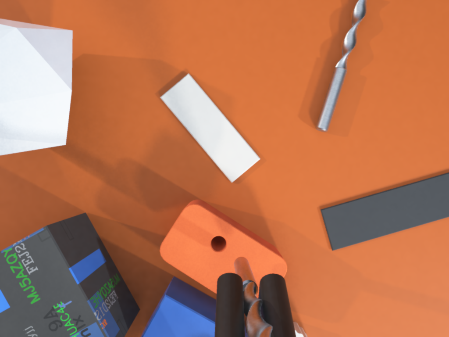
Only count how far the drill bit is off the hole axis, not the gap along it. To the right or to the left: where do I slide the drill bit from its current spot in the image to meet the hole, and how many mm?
To the left, 11.2 mm

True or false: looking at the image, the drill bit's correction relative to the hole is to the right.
False

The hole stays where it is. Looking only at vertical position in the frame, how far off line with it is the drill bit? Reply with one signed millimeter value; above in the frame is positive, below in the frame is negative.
-7.7 mm

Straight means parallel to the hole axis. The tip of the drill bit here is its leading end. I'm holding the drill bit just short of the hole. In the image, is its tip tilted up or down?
Down

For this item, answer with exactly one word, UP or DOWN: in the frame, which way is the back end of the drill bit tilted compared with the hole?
UP
